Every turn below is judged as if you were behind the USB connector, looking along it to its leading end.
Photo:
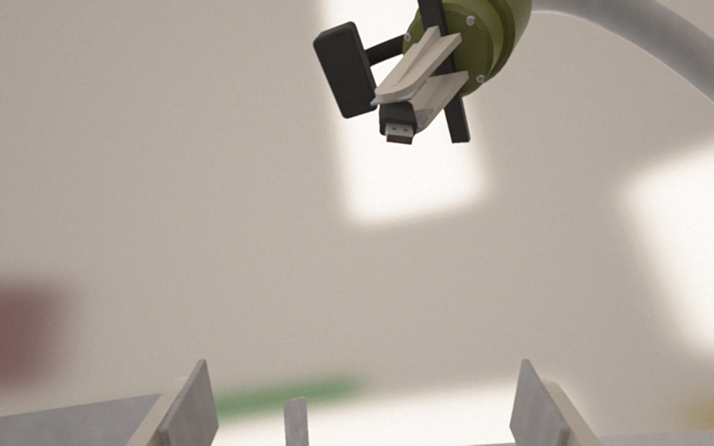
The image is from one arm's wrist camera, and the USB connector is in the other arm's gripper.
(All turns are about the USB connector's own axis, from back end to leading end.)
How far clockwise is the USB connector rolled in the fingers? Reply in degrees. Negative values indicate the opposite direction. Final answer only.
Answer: -27
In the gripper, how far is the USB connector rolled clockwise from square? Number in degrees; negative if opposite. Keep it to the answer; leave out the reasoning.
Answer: -27
